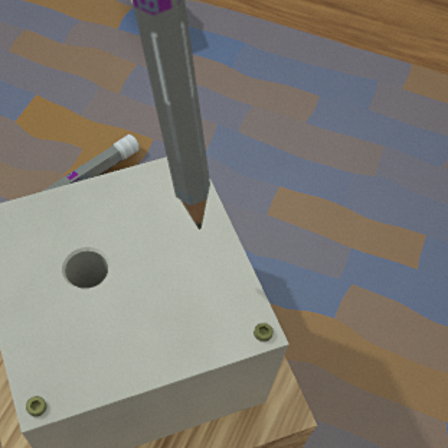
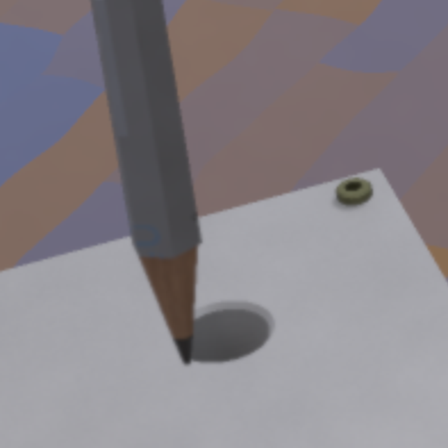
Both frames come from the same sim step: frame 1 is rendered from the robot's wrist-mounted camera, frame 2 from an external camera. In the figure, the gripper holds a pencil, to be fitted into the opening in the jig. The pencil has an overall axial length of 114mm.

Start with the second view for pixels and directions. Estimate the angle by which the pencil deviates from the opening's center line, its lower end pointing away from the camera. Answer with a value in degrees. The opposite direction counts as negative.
-8

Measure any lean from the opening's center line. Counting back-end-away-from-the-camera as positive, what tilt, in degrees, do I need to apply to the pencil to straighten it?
-8 degrees

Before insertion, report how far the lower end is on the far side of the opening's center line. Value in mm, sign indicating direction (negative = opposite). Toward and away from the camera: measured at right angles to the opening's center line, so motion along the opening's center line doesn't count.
-32.8

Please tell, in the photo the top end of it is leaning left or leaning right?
right

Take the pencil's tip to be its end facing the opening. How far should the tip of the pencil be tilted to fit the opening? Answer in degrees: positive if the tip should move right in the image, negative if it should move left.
+2°
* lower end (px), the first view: [199, 228]
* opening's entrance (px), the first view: [86, 268]
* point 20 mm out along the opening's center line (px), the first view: [78, 230]
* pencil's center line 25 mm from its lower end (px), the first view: [189, 169]
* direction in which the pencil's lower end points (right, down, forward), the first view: [0.15, 0.45, 0.88]
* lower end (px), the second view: [187, 363]
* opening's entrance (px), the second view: [222, 331]
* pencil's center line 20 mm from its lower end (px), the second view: [163, 219]
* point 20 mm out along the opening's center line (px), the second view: [199, 210]
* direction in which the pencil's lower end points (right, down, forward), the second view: [0.14, 0.94, 0.30]
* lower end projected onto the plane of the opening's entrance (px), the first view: [197, 263]

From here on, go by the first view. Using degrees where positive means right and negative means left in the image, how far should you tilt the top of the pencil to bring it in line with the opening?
8°
